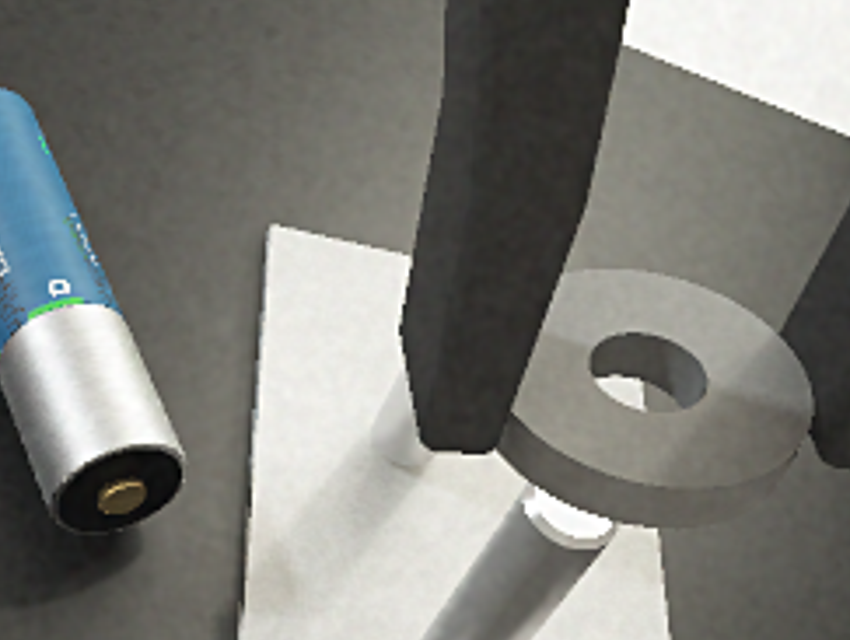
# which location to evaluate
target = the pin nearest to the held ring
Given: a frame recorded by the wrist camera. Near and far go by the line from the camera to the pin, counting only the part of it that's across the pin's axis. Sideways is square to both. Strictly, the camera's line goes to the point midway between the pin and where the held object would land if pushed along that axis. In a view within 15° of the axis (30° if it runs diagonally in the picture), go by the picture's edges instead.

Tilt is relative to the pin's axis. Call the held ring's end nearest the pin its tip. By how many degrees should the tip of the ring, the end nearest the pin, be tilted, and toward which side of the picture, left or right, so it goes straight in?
10° to the left

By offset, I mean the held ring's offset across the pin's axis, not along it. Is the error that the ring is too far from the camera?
No

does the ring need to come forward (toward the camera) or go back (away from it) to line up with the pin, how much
back, 1.1 mm

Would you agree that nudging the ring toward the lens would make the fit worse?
Yes

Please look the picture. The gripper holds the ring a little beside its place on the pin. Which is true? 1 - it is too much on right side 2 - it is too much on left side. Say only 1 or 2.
2

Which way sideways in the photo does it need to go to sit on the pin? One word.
right
